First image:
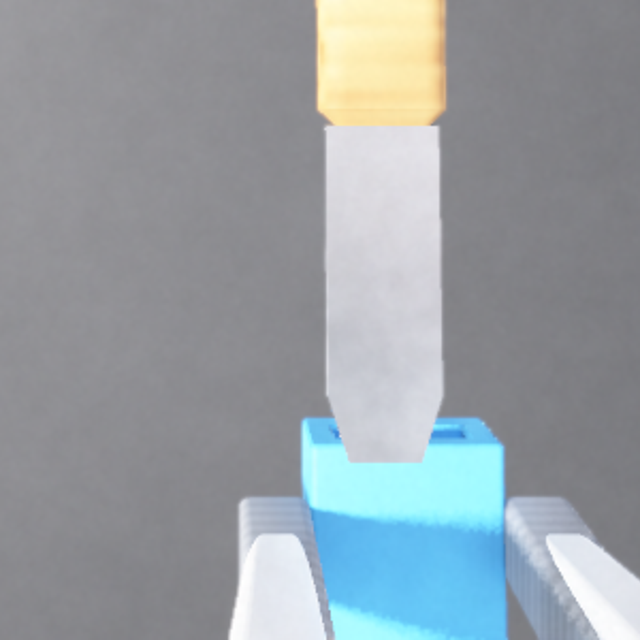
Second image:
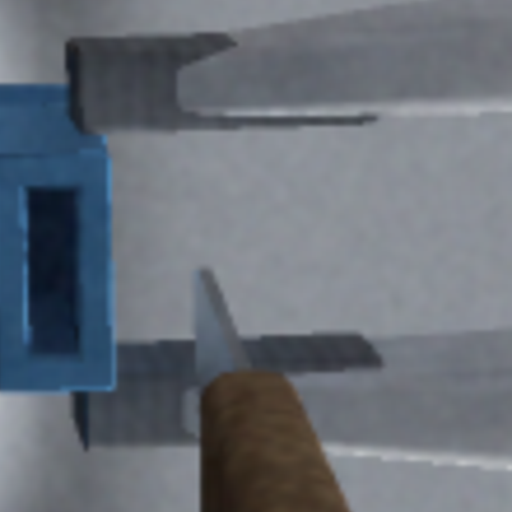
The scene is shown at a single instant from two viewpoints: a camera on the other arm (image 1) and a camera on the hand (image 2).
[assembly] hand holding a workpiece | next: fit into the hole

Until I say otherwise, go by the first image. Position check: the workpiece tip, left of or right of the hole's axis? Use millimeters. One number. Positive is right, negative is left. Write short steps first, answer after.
Tip at [385, 462], hole at [399, 431]
Gap along the axis ≈ 0.7 mm
Pushed straight in, it lands at [385, 468]
Its miss has a component of 14.5 px left
Scale that way ≈ 7.96 px/mm
Offset = 14.5 / 7.96 = 1.8 mm
Answer: -1.8

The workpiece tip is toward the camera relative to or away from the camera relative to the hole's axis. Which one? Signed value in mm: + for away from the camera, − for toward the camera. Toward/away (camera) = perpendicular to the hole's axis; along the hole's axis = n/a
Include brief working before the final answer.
The first image: tip at [385, 462], hole at [399, 431]
The second image: tip at [197, 313], hole at [52, 273]
Let g be the gap along the axis, d the offset away from the first image's camera, and s the offset to the right in the first image
s ≈ -1.8 mm
In the first image it looks -3.6 mm out along the axis: 0.96 g + 0.28 d = -3.6
In the second image it looks 14.0 mm across the axis (right is positive): -0.95 d + 0.31 s = 14.0
Solving: g = 0.7 mm, d = -15.3 mm
Answer: -15.3
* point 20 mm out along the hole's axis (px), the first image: [397, 280]
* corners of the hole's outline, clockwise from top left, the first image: [332, 425], [460, 425], [468, 436], [336, 436]
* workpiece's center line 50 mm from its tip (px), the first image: [380, 48]
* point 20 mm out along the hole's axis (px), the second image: [62, 332]
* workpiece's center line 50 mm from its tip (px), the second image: [262, 492]
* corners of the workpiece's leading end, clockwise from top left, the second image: [193, 271], [199, 271], [201, 355], [194, 355]
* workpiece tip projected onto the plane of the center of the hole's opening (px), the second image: [196, 311]
